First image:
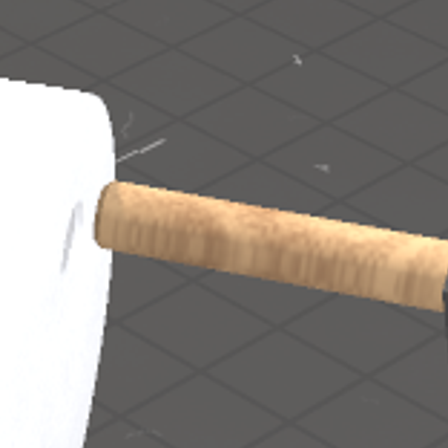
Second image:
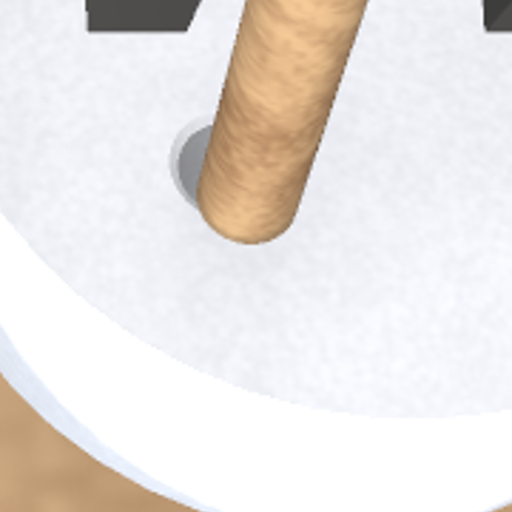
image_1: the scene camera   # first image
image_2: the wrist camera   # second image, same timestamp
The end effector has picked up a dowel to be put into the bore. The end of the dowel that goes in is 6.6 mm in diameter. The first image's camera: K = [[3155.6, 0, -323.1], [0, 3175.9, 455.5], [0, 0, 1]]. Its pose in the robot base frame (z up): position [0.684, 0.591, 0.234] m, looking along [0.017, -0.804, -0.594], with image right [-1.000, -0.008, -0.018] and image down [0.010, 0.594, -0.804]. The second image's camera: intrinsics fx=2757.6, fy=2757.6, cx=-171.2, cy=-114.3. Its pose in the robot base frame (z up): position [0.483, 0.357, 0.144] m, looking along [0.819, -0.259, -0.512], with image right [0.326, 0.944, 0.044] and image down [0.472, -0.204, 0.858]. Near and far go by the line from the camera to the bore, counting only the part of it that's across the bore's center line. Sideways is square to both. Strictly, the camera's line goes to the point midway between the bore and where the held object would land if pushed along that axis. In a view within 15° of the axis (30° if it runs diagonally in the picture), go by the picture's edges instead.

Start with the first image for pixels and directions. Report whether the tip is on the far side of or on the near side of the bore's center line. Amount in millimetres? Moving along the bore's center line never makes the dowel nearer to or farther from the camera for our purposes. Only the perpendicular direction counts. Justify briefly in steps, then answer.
The first image: tip at (99, 213), bore at (72, 241)
The second image: tip at (245, 202), bore at (230, 164)
Let g be the gap along the axis, d the offset away from the first image's camera, and s the offset downward in the first image
s ≈ -3.1 mm
In the first image it looks 2.0 mm out along the axis: 0.98 g + 0.18 d = 2.0
In the second image it looks 1.7 mm across the axis (right is positive): -0.98 d + 0.18 s = 1.7
Solving: g = 2.5 mm, d = -2.3 mm
Final answer: near side, 2.3 mm

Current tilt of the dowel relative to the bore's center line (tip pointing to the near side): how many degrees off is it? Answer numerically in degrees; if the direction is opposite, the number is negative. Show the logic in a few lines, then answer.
If it were straight, the dowel would be seen about 80° from end-on
It's seen about 81° from end-on
Its back end leans 81 - 80 = 1° to the far side, so its tip points to the near side
Final answer: 1

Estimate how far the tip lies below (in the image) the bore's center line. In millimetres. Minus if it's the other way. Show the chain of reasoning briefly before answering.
Tip at (99, 213), bore at (72, 241)
Gap along the axis ≈ 2.5 mm
Pushed straight in, it lands at (74, 208)
Its miss has a component of 32.5 px toward the top of the picture
Scale that way ≈ 10.39 px/mm
Offset = 32.5 / 10.39 = 3.1 mm
Final answer: -3.1
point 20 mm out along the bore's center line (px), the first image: (276, 277)
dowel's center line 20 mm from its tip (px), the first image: (305, 250)
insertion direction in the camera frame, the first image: [-0.94, -0.19, 0.29]
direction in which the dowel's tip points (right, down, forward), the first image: [-0.94, -0.20, 0.27]
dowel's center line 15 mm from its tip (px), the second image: (277, 95)
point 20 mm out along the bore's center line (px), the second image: (274, 23)
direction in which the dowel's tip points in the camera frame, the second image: [0.00, 0.53, 0.85]
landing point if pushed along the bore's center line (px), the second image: (240, 218)

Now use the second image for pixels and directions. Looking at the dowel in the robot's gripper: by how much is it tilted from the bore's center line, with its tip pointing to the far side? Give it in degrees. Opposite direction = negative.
-1

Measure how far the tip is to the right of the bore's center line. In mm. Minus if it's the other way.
1.7
